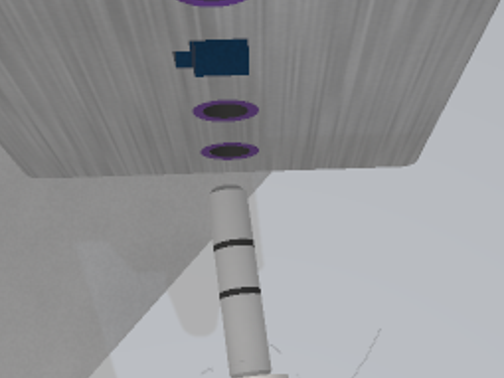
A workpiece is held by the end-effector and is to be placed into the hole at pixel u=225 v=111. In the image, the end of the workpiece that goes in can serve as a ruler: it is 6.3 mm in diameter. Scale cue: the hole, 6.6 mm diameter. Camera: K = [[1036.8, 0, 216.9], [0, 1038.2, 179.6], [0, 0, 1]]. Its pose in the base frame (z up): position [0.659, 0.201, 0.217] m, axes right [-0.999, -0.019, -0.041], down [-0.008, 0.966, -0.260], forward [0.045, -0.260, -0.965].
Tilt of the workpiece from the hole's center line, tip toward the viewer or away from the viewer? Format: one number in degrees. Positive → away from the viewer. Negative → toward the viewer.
1

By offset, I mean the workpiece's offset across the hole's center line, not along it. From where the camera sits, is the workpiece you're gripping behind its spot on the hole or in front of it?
Behind

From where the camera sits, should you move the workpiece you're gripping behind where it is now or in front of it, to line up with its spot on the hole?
In front

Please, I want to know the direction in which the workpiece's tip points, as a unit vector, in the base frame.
[0.14, -0.99, -0.02]

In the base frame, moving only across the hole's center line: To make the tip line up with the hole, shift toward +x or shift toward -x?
-x

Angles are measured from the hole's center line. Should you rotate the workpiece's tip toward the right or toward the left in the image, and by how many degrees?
Toward the right, 6°

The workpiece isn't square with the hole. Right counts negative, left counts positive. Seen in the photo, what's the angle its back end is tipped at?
-6°

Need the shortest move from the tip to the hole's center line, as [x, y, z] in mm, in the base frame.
[-0.7, 0.0, 17.3]
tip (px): [226, 188]
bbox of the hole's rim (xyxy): [202, 103, 248, 118]
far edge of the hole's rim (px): [225, 118]
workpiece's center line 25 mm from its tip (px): [247, 346]
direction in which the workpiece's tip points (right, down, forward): [-0.12, -0.95, 0.28]
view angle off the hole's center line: 71°
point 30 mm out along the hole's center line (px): [231, 320]
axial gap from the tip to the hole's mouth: 7 mm
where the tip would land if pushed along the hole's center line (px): [225, 146]
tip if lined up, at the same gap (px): [226, 157]
